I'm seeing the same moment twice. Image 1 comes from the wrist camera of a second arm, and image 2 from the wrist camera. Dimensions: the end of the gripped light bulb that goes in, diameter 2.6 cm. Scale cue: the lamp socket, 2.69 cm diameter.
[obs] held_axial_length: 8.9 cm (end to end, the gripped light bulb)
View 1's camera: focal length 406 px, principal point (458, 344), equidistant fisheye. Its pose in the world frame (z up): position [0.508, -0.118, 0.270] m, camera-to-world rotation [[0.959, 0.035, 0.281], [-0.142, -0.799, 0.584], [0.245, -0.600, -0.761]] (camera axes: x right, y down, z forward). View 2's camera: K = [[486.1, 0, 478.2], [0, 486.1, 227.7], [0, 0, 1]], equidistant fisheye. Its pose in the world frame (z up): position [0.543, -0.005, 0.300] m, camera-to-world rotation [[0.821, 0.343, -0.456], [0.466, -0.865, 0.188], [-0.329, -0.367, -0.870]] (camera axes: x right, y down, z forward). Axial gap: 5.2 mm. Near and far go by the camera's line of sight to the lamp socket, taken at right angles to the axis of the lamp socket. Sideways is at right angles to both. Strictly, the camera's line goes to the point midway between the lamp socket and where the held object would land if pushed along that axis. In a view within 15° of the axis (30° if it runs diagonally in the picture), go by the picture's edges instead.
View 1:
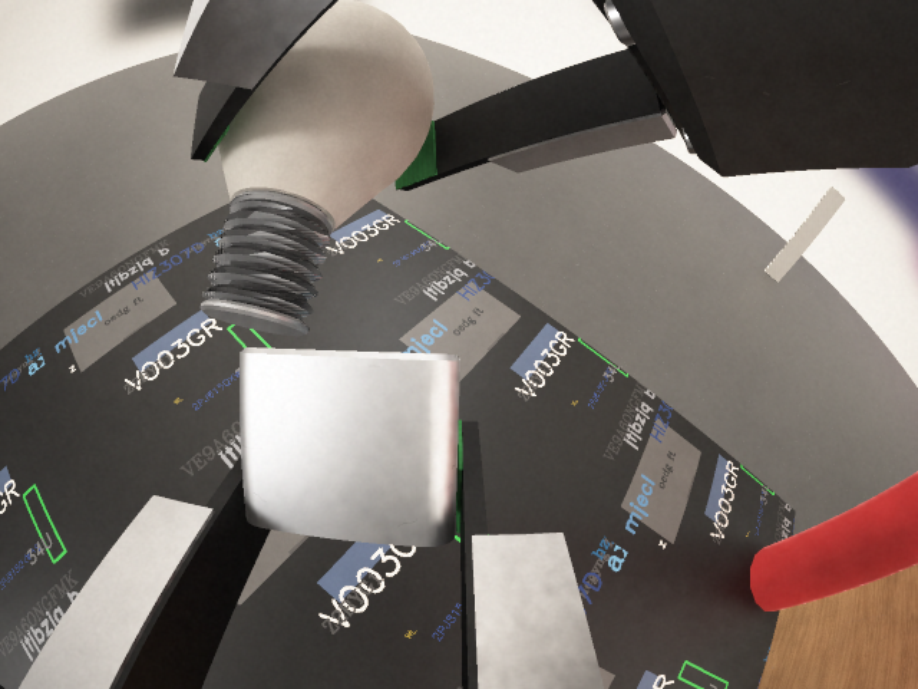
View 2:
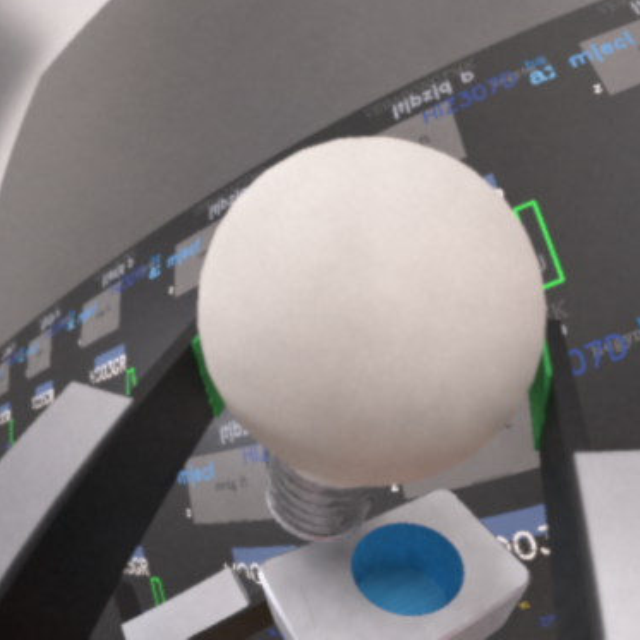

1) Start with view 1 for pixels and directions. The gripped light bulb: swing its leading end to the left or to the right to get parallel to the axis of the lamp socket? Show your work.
Leading end at (253, 323)
50 mm back along its center line: (312, 132)
If it were straight, that would be at (281, 119)
The difference has a component of 31.5 px to the right
At about 3.91 px/mm, that's 31.5 / 3.91 = 8.1 mm
Its tail end leans asin(8.1 / 50) = 9° that way, so its leading end points to the left
Answer: right
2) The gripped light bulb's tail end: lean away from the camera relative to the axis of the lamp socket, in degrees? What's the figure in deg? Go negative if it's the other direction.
5
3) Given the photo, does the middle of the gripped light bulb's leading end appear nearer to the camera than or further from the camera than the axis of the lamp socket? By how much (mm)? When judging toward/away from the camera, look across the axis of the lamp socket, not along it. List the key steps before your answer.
View 1: leading end at (253, 323), lamp socket at (371, 351)
View 2: leading end at (316, 499), lamp socket at (408, 567)
Let g be the gap along the axis, d the offset away from view 1's camera, and s the offset to the right in view 1
s ≈ -27.1 mm
In view 1 it looks 5.2 mm out along the axis: 1.0 g = 5.2
In view 2 it looks 11.4 mm out along the axis: 0.47 g + 0.8 d - 0.38 s = 11.4
Solving: g = 5.2 mm, d = -1.7 mm
Answer: 1.7 mm nearer
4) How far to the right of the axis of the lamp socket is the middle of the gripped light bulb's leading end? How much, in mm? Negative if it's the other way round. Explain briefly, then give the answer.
Leading end at (253, 323), lamp socket at (371, 351)
Gap along the axis ≈ 5.2 mm
Pushed straight in, it lands at (252, 347)
Its miss has a component of 120.3 px to the left
Scale that way ≈ 4.45 px/mm
Offset = 120.3 / 4.45 = 27.0 mm
Answer: -27.0
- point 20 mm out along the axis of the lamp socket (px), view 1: (375, 265)
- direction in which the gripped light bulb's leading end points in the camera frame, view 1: [-0.15, 0.98, -0.16]
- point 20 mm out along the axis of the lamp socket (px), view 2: (416, 524)
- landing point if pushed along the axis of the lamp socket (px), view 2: (316, 510)
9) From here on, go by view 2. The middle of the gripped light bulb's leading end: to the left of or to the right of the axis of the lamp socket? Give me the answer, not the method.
left
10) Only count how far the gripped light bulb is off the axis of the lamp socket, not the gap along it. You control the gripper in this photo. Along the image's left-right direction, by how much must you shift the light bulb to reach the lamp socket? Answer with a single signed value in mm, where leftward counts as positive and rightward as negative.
-22.7 mm
